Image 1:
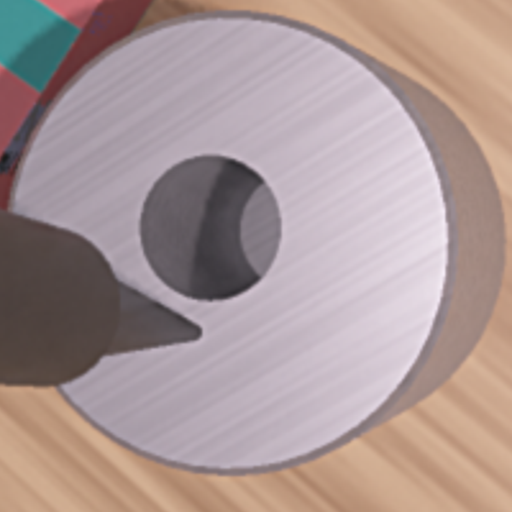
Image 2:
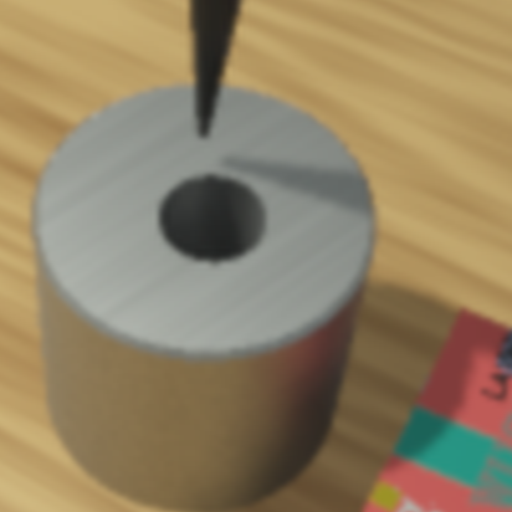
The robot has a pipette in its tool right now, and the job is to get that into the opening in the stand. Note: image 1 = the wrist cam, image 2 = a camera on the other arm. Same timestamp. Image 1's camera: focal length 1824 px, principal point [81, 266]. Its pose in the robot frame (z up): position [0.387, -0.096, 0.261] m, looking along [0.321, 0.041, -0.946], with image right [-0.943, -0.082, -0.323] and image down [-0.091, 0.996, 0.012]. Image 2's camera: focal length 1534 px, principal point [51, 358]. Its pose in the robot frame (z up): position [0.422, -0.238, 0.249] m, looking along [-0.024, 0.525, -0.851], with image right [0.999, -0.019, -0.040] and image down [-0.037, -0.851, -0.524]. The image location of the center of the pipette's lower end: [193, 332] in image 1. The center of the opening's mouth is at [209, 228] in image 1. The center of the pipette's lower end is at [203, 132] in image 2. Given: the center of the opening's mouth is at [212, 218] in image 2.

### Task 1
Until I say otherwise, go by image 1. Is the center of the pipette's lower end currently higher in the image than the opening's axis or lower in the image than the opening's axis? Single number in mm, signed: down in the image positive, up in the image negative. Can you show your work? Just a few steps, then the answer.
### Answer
Tip at [193, 332], opening at [209, 228]
Gap along the axis ≈ 6.7 mm
Pushed straight in, it lands at [208, 329]
Its miss has a component of 101.5 px down in the image
Scale that way ≈ 8.51 px/mm
Offset = 101.5 / 8.51 = 11.9 mm
=> 11.9
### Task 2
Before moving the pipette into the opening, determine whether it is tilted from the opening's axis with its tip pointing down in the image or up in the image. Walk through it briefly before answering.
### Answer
Tip at [193, 332]
50 mm back along its center line: [46, 307]
If it were straight, that would be at [43, 358]
The difference has a component of 51.4 px up in the image
At about 11.33 px/mm, that's 51.4 / 11.33 = 4.5 mm
Its rear end leans asin(4.5 / 50) = 5° that way, so its tip points down in the image
=> Down
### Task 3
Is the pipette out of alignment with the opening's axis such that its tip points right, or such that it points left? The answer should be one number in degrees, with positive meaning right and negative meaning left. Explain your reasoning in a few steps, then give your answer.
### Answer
Tip at [193, 332]
50 mm back along its center line: [46, 307]
If it were straight, that would be at [43, 358]
The difference has a component of 2.4 px right
At about 10.66 px/mm, that's 2.4 / 10.66 = 0.2 mm
Its rear end leans asin(0.2 / 50) = 0° that way
=> 0
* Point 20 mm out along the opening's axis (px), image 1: [161, 226]
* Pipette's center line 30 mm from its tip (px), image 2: [214, 10]
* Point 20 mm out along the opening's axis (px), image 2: [219, 136]
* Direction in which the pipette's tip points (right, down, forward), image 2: [0.03, 0.44, 0.90]
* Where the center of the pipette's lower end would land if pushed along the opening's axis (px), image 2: [201, 159]
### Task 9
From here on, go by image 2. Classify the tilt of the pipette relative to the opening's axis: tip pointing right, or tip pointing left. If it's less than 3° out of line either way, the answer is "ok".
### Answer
ok
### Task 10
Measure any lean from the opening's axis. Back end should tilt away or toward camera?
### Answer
away
